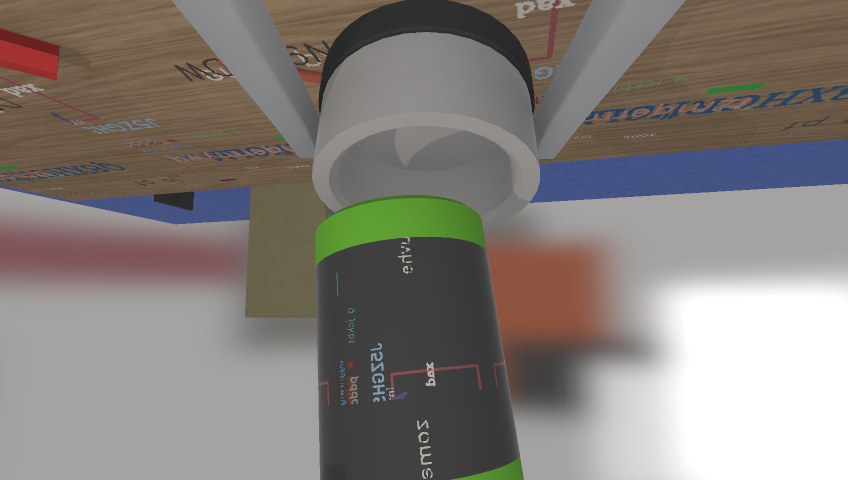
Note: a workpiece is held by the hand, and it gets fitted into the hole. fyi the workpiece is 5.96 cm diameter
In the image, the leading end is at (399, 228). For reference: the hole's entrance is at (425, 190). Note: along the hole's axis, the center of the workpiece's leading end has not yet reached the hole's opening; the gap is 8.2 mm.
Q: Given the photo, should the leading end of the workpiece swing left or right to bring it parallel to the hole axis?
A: Right
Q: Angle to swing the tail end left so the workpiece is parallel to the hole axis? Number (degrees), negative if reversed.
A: 7
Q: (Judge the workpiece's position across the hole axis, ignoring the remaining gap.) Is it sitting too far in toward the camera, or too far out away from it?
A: Too far out away from it
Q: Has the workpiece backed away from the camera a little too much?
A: Yes
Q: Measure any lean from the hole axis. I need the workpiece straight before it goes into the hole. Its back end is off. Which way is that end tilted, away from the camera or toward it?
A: Away from the camera.
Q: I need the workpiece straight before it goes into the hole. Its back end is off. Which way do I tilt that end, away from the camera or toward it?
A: Toward the camera.
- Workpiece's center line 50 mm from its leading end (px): (412, 371)
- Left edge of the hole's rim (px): (336, 188)
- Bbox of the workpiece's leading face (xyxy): [321, 195, 475, 252]
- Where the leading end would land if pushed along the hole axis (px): (400, 208)
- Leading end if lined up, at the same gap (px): (425, 211)
